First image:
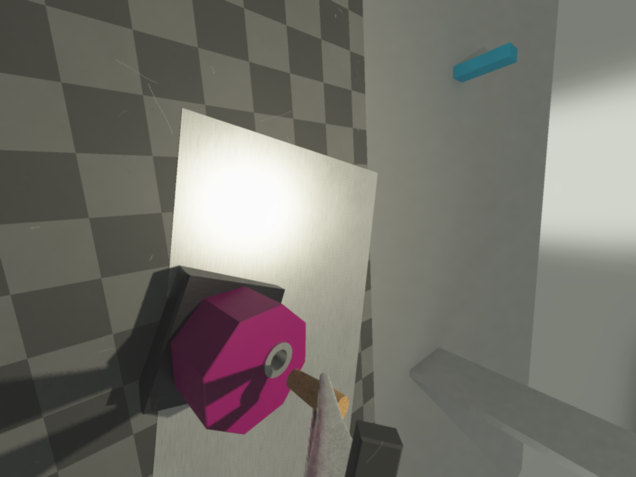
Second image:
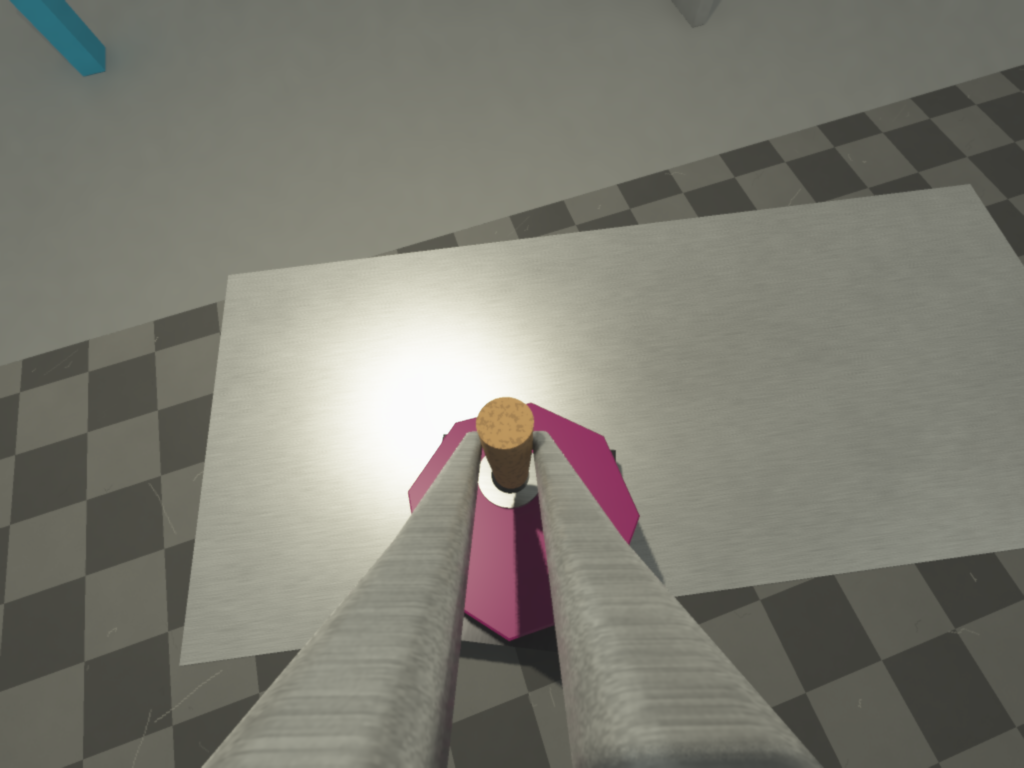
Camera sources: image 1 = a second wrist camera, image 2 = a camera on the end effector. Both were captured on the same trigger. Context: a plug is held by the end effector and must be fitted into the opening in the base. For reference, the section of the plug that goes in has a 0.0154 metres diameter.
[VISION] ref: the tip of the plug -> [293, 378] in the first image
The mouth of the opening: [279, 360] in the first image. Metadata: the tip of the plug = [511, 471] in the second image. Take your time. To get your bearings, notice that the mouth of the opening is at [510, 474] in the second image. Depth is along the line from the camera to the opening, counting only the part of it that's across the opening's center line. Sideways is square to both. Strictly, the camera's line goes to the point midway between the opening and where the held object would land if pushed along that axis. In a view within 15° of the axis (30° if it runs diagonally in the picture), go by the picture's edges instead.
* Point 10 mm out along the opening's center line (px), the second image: [510, 466]
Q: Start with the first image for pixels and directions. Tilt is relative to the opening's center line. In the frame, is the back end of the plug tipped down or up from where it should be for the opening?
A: up
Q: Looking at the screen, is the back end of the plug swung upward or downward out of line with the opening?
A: upward
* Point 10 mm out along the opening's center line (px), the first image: [287, 366]
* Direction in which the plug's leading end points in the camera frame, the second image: [0.04, 0.52, 0.85]
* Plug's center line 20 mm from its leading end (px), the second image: [508, 450]
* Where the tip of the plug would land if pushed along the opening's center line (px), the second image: [511, 490]
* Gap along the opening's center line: 23.1 mm
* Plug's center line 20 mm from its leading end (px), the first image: [314, 392]
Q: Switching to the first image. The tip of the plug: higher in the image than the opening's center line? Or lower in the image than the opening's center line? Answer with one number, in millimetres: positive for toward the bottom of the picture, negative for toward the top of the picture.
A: 4.2
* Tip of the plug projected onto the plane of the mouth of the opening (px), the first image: [272, 362]
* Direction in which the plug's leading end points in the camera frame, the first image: [-0.75, -0.11, 0.65]
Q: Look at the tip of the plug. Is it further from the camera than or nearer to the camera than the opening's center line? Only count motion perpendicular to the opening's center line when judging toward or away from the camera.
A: Nearer
